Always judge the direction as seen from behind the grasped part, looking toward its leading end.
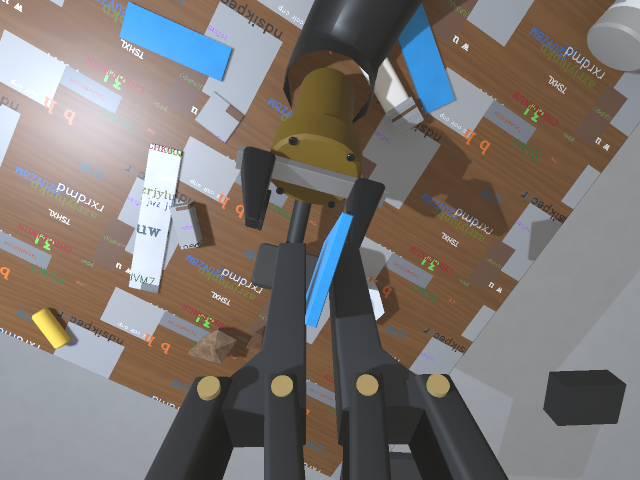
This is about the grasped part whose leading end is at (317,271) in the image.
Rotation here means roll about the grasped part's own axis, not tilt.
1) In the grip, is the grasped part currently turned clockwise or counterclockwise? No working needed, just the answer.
Clockwise
